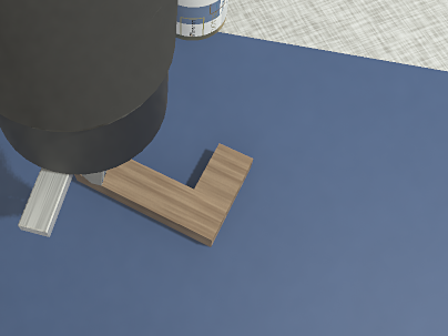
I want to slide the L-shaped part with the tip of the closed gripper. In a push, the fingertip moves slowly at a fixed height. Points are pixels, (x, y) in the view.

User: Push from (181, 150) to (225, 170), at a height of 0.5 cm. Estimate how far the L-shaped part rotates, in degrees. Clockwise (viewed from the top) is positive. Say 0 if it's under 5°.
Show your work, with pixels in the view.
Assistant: In the view, it goes mostly right.
The center of mass is at (170, 188).
The push's line passes above the center of mass.
Pushing right, above the center of mass, turns it clockwise.
Answer: 14
